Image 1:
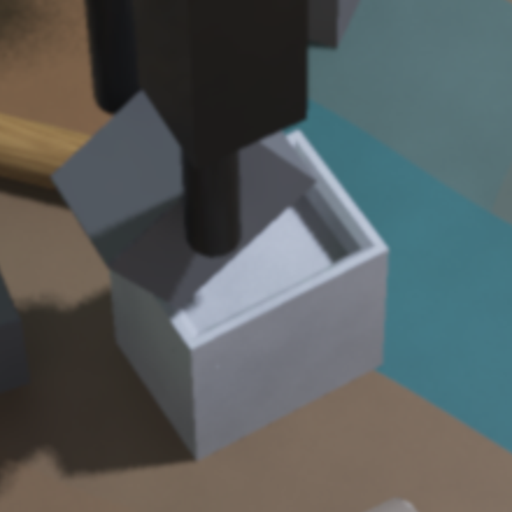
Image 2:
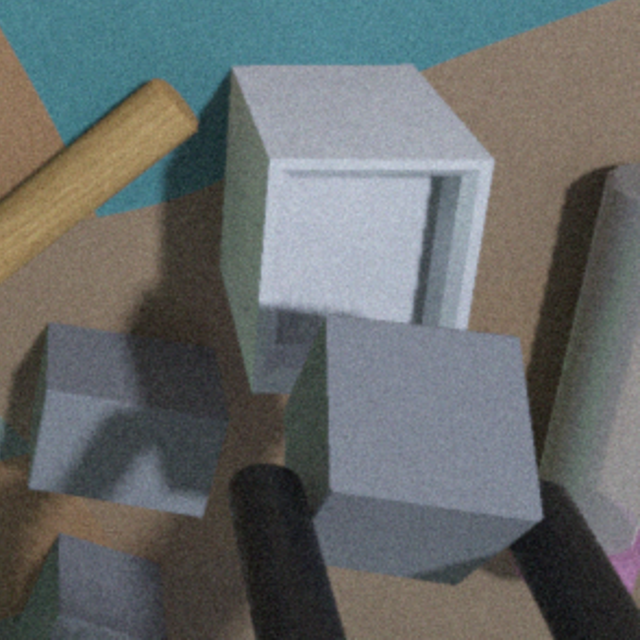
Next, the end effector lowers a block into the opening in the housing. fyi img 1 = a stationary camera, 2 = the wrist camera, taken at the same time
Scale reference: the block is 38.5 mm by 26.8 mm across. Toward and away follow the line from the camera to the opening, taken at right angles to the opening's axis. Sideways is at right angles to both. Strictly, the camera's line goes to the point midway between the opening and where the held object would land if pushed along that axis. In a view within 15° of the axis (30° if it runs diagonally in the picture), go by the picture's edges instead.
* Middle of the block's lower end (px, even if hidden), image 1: (218, 201)
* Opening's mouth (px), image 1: (246, 237)
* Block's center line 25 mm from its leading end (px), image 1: (150, 158)
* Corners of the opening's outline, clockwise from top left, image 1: (130, 230), (292, 150), (362, 243), (197, 327)
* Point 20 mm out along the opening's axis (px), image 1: (244, 181)
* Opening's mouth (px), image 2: (366, 283)
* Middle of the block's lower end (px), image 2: (389, 373)
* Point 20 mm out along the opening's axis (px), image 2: (398, 350)
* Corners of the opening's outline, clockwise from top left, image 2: (292, 180), (466, 181), (435, 379), (275, 375)
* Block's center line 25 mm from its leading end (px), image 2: (398, 532)
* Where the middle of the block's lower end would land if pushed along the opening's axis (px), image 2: (362, 313)
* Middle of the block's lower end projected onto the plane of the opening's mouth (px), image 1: (220, 250)
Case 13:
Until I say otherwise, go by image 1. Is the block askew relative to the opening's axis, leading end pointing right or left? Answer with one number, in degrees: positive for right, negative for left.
+31
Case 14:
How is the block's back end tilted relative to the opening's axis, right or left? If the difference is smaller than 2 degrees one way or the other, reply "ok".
Left
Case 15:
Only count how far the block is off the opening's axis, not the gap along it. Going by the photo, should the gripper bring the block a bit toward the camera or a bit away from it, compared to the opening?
A bit away from the camera, 3 mm.
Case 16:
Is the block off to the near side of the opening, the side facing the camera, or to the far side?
near
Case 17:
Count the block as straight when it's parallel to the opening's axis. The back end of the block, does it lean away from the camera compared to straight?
No
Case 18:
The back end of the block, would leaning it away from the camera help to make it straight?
Yes
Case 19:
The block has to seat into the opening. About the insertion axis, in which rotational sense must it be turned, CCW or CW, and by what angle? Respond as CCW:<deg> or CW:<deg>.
CCW:2
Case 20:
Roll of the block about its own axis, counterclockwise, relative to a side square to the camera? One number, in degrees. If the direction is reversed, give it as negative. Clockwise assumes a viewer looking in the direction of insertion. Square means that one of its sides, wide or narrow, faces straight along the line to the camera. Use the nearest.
-19
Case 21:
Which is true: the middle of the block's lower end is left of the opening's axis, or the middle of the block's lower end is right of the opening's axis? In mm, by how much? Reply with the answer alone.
Left, 5 mm
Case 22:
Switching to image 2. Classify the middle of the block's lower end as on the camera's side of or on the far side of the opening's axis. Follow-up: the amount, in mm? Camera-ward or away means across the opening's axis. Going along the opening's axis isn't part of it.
Far side, 6 mm
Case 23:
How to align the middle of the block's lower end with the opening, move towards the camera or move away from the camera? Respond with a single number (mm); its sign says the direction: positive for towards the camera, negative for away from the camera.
+6
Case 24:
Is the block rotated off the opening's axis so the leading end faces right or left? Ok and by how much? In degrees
Right, 19 degrees
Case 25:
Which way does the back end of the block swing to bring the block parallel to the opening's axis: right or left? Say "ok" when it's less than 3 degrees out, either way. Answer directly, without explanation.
Right
